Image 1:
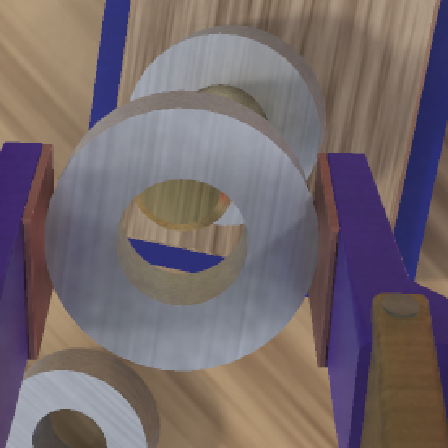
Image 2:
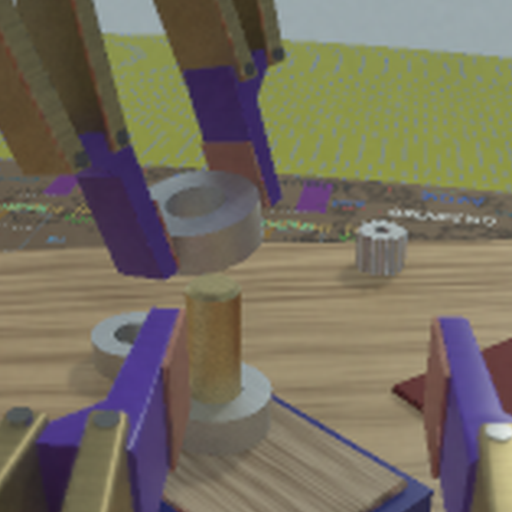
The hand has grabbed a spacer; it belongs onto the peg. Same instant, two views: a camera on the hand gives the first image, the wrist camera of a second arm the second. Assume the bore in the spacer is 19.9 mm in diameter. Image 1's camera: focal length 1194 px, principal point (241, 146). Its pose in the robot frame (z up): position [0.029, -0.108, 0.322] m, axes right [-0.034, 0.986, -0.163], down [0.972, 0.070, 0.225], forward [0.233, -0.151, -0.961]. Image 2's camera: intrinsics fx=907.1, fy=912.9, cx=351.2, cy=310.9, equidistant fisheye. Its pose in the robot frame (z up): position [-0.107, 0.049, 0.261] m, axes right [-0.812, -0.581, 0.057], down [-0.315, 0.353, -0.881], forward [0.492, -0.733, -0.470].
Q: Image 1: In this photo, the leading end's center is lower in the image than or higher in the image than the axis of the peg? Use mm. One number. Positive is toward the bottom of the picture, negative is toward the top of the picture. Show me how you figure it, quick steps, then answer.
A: Leading end at (183, 215), peg at (179, 182)
Gap along the axis ≈ 17.4 mm
Pushed straight on, it lands at (204, 187)
Its miss has a component of 4.2 px toward the bottom of the picture
Scale that way ≈ 5.49 px/mm
Offset = 4.2 / 5.49 = 0.8 mm
Final answer: 0.8
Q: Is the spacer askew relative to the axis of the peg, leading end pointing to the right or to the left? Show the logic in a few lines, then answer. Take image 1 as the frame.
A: Leading end at (183, 215)
10 mm back along its center line: (182, 233)
If it were straight, that would be at (170, 233)
The difference has a component of 12.1 px to the right
At about 6.37 px/mm, that's 12.1 / 6.37 = 1.9 mm
Its rear end leans asin(1.9 / 10) = 11° that way, so its leading end points to the left
Final answer: left
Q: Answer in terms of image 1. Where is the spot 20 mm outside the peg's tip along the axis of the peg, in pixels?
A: (152, 214)
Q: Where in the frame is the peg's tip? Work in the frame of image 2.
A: (213, 283)
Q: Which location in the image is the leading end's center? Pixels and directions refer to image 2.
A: (201, 240)
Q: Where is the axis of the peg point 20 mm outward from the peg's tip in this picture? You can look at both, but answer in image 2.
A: (212, 229)
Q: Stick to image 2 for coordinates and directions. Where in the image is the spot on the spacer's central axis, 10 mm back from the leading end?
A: (197, 214)
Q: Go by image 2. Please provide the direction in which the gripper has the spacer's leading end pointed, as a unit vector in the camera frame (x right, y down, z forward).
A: [0.05, 0.80, 0.60]
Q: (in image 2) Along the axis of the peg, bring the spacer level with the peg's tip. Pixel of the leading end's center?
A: (202, 287)
